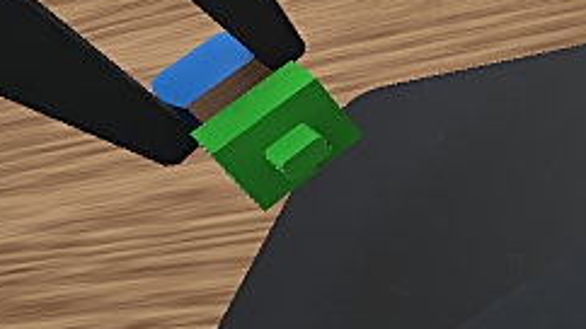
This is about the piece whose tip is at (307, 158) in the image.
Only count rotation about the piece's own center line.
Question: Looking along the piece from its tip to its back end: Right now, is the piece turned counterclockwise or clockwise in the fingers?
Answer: clockwise
